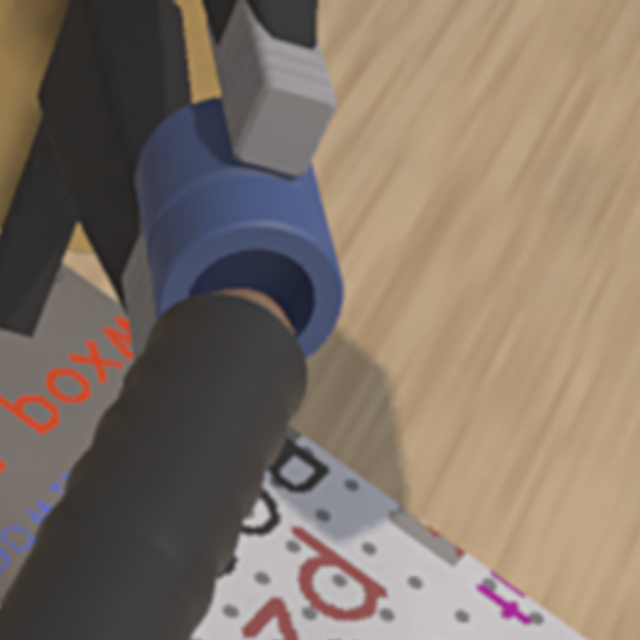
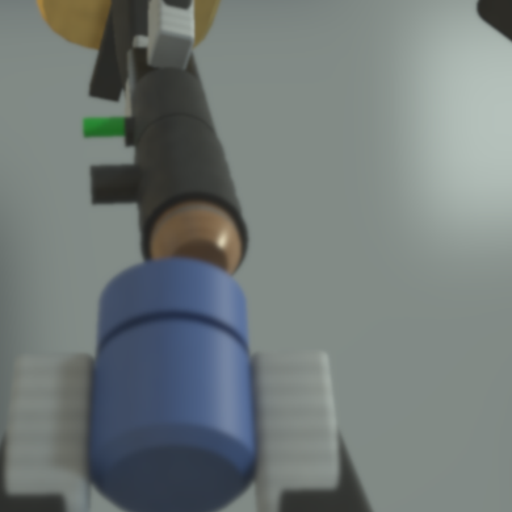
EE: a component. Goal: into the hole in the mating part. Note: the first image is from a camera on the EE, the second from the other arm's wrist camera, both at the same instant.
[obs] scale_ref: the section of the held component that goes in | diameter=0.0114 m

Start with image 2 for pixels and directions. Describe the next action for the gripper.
Tilt the component's tail end 3.7° to the right and 21.5° toward the viewer, pivoting on its tip. Move the component 3.3 mm to the left and 3.0 mm toward the viewer. Then guide it straight in.
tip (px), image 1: (246, 327)
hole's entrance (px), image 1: (250, 305)
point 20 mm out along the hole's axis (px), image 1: (278, 440)
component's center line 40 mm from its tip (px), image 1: (109, 597)
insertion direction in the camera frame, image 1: [-0.06, -0.70, 0.71]
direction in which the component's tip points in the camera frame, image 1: [0.31, -0.62, 0.72]
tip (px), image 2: (199, 265)
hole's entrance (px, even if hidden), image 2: (172, 306)
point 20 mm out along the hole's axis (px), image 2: (172, 189)
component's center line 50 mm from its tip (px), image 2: (174, 134)
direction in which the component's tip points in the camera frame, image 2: [0.12, 0.39, -0.91]
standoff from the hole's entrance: 9.3 mm
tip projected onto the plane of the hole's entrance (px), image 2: (200, 322)
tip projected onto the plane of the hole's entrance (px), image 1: (234, 267)
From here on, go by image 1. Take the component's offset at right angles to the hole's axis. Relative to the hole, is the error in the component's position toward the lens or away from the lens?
Toward the lens
